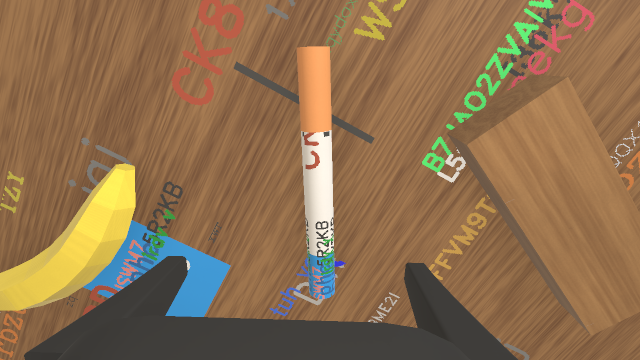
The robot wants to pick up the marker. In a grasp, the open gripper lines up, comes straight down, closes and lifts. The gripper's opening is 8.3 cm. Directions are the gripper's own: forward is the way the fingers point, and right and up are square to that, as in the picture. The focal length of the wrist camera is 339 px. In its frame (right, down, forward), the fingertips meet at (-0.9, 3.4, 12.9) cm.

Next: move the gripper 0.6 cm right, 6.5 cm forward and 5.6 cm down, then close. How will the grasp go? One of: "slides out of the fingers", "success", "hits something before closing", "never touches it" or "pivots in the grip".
success

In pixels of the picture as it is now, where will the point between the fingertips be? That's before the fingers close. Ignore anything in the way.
(314, 286)

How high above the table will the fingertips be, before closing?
0.8 cm

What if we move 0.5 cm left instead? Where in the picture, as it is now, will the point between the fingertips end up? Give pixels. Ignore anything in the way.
(282, 267)

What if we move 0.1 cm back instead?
(295, 269)

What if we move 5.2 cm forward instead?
(304, 211)

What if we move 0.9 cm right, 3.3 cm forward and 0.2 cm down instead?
(321, 233)

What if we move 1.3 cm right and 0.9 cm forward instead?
(328, 256)

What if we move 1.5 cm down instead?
(294, 301)

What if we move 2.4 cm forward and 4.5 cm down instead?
(300, 319)
